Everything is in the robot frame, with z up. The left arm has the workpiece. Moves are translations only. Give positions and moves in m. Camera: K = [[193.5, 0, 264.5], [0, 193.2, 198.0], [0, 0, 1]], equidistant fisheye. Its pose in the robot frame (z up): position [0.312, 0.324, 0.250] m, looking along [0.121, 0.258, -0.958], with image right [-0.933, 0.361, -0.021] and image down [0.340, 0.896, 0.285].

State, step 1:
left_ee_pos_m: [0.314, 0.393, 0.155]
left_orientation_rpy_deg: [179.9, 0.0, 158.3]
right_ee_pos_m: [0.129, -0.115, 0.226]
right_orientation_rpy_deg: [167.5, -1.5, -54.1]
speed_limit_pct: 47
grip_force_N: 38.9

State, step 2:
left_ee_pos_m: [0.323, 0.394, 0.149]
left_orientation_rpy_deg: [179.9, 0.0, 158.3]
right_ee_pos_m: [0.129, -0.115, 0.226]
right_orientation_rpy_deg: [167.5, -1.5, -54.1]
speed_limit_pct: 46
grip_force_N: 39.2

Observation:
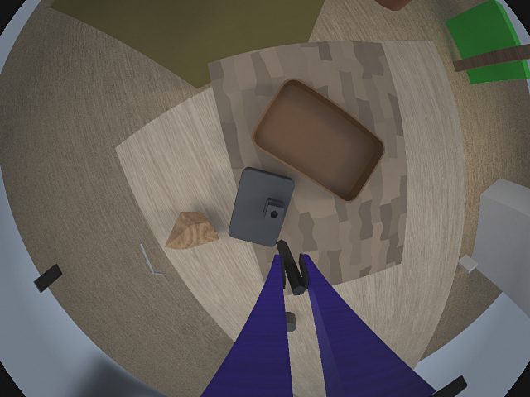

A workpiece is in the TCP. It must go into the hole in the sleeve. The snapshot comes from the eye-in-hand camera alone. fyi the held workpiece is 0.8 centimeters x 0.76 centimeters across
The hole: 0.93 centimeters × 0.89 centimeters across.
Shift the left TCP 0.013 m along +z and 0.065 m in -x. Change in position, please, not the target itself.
[-0.065, 0.000, 0.013]
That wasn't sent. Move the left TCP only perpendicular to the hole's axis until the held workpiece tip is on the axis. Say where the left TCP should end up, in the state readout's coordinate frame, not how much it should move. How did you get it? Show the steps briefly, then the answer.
Now at [0.323, 0.394, 0.149]
Move by [0.006, 0.009, 0.000]
x: 0.323 + 0.006 = 0.329
y: 0.394 + 0.009 = 0.403
z: 0.149 + 0.000 = 0.149
So: [0.329, 0.403, 0.149]
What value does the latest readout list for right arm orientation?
[167.5, -1.5, -54.1]
